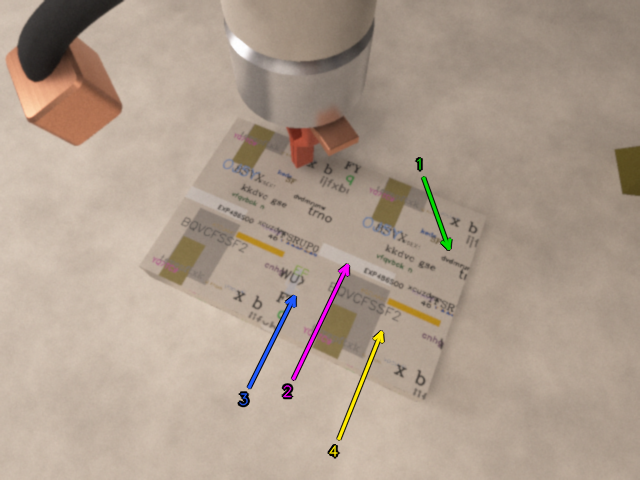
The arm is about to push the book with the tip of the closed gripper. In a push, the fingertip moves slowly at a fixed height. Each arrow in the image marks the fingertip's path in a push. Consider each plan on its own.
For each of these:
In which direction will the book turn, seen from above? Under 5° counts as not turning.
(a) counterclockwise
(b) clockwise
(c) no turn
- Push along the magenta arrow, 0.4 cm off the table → a
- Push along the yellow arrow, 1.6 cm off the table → a
